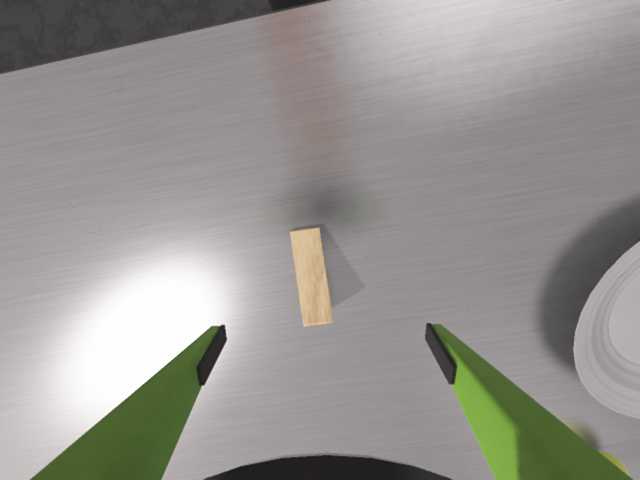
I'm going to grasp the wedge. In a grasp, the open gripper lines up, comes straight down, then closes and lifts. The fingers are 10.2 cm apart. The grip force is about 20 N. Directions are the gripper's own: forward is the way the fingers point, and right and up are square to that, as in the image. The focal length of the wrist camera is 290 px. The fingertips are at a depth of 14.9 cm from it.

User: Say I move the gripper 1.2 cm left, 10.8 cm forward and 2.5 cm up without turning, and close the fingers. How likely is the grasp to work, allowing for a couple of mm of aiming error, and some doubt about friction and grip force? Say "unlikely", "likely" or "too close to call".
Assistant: too close to call

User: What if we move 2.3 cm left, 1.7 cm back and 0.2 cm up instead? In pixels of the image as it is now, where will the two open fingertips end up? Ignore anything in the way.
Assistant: (164, 351) and (387, 349)

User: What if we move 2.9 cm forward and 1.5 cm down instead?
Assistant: (243, 324) and (407, 322)

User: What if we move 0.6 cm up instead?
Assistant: (225, 322) and (426, 320)

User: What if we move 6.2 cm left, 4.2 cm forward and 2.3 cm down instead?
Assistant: (159, 324) and (308, 323)
